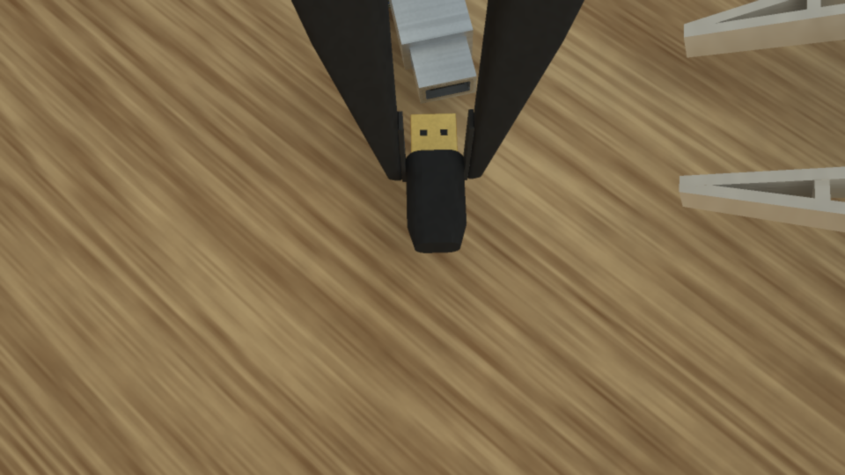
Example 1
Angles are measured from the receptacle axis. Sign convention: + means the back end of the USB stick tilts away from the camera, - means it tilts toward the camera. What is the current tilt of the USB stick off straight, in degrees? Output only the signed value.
-2
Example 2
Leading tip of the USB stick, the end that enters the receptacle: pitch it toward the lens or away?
Toward the lens
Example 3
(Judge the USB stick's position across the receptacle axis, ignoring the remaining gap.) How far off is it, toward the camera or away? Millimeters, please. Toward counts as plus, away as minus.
+3.0 mm
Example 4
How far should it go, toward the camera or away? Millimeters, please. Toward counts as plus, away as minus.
-3.0 mm
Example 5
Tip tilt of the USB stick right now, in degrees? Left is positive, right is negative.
-10°
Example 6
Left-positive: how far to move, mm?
-5.7 mm
